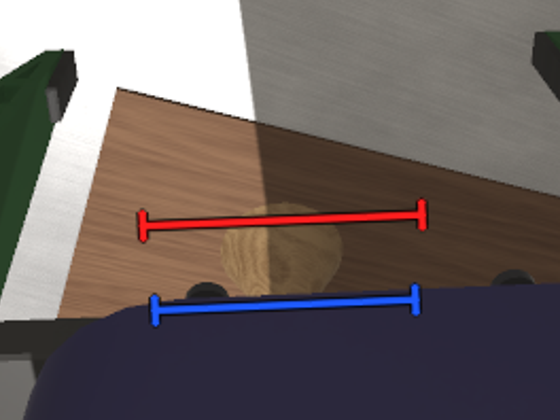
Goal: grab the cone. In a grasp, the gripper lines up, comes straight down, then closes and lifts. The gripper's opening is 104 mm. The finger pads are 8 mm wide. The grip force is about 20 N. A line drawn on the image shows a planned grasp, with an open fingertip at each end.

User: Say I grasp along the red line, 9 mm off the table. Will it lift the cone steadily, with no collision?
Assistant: No.
